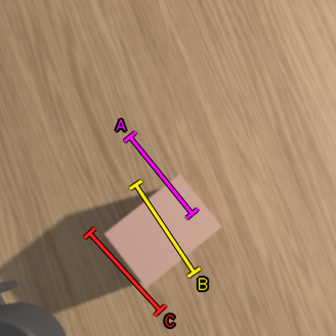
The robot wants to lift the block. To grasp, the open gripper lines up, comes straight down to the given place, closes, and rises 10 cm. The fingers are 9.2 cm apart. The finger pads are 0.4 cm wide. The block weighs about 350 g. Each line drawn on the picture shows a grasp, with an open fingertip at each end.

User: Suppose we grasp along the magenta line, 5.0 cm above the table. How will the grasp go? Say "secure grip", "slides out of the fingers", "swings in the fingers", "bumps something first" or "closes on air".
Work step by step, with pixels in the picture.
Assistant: Open fingertips: (130, 136) and (192, 213)
Way in: a finger hits the block at (197, 216).
Answer: bumps something first
